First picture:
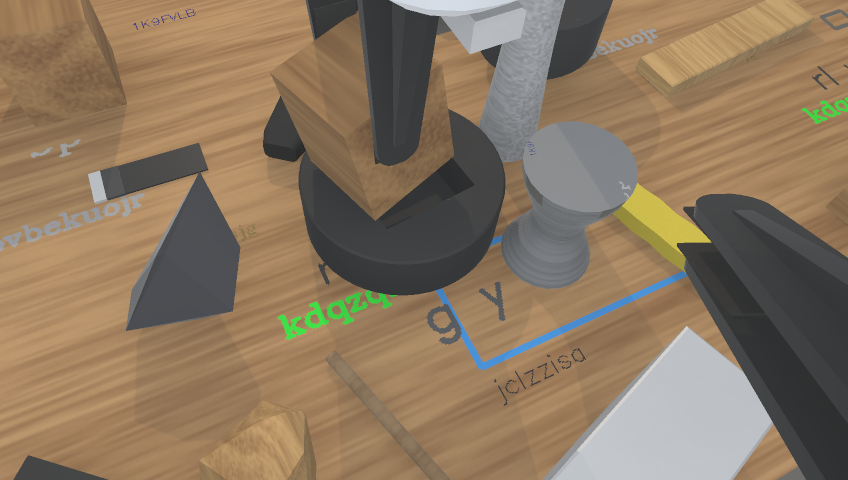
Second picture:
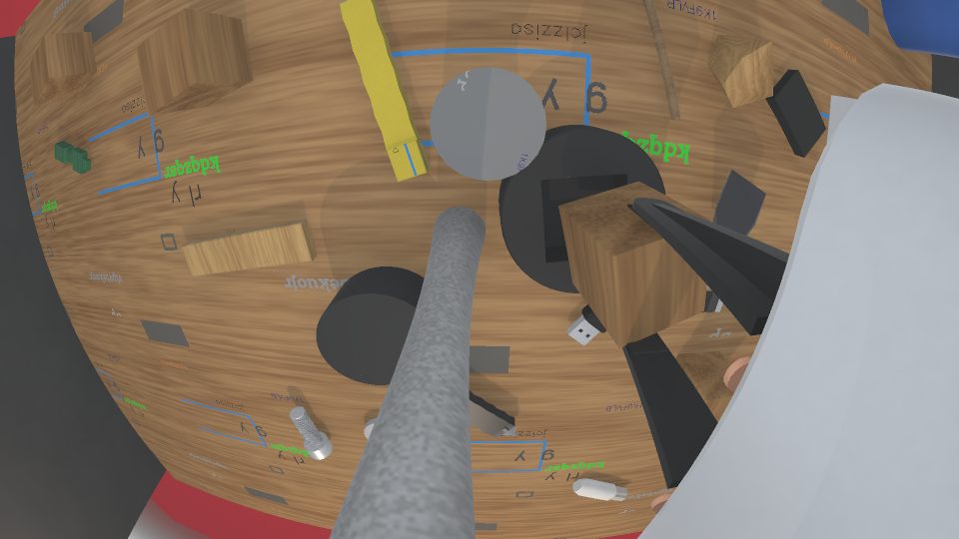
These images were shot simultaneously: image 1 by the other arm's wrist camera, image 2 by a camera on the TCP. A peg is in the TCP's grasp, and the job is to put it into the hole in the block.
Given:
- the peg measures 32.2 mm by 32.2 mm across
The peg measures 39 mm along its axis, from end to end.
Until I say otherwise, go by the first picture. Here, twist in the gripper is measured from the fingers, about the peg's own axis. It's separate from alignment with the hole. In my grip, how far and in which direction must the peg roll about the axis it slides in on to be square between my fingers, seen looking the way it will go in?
15° clockwise
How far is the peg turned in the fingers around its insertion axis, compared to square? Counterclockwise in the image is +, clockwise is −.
15°
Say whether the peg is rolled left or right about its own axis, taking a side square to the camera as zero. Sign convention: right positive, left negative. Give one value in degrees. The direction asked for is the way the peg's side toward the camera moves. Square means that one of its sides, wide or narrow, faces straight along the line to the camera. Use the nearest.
27
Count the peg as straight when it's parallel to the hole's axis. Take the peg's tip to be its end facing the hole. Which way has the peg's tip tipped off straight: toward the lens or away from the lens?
Away from the lens, by 2°.
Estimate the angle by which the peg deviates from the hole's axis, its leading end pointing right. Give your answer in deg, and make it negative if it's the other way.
10
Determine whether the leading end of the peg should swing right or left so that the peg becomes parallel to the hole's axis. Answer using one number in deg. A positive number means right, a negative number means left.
-10
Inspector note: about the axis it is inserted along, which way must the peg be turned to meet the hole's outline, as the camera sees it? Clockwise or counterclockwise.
clockwise
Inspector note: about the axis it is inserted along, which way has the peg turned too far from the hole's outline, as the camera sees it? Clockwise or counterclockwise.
counterclockwise
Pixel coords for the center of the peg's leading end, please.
(381, 158)
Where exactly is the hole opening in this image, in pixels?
(404, 170)
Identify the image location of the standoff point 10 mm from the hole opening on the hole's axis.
(405, 150)
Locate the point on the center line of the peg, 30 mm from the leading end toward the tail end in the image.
(361, 91)
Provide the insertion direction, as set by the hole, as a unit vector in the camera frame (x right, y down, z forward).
[-0.05, 0.53, 0.85]
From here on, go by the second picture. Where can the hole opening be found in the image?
(586, 219)
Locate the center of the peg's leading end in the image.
(606, 233)
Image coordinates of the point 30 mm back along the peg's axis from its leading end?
(649, 272)
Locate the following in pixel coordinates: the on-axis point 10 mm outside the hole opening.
(593, 228)
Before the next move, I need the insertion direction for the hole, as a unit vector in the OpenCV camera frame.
[0.02, -0.44, 0.90]
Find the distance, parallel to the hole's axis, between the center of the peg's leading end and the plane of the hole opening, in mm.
5.8 mm
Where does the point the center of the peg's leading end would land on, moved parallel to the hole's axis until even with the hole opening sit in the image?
(601, 228)
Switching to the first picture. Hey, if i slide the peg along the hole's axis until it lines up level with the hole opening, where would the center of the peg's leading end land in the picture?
(381, 169)
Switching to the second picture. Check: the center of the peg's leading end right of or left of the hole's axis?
Right
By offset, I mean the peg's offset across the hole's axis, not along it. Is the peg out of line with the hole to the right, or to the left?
right
